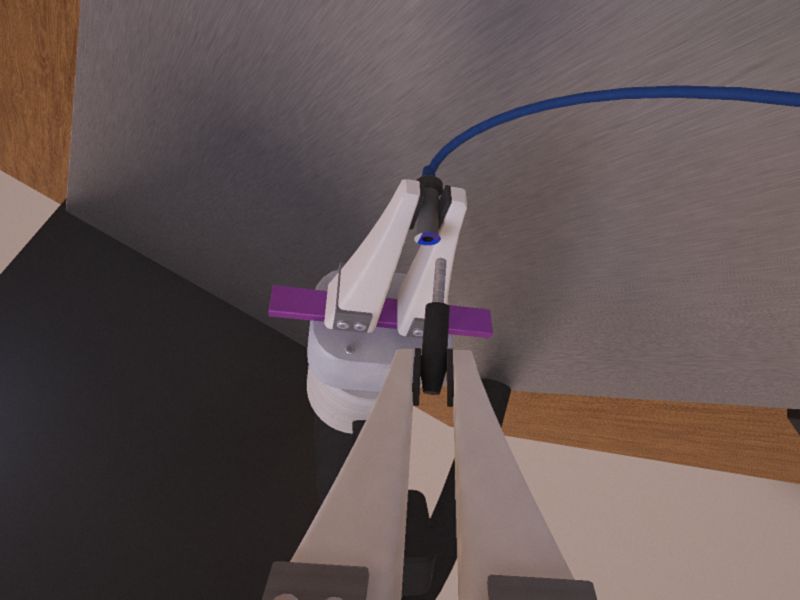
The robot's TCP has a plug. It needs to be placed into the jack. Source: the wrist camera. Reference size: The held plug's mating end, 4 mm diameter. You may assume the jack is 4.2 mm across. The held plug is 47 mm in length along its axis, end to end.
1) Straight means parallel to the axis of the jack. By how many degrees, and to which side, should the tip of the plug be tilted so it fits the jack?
4° to the left

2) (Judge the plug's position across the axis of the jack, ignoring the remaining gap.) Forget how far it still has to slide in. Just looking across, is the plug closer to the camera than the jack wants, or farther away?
farther away

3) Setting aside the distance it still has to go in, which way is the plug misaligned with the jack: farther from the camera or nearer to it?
Farther

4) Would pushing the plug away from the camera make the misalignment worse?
Yes

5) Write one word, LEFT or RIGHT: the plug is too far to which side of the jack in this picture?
RIGHT

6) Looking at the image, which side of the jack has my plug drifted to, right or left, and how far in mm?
Right, 4.8 mm

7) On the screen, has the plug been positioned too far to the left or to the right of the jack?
It has been positioned too far to the right.

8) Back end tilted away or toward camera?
toward

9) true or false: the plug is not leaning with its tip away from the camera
false
